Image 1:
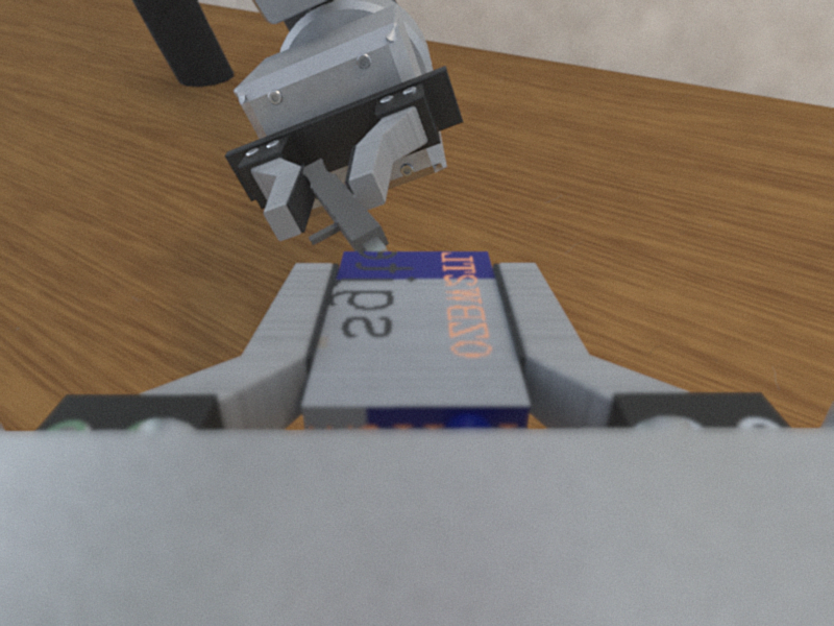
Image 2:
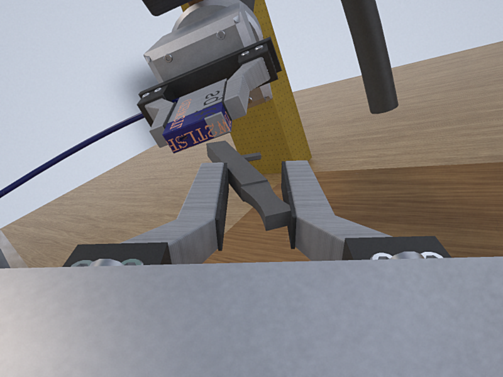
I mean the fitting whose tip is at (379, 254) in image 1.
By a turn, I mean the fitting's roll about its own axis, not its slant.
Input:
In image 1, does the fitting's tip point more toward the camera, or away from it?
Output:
toward
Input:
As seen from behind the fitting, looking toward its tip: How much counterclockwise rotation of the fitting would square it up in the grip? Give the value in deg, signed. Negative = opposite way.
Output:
-0.8
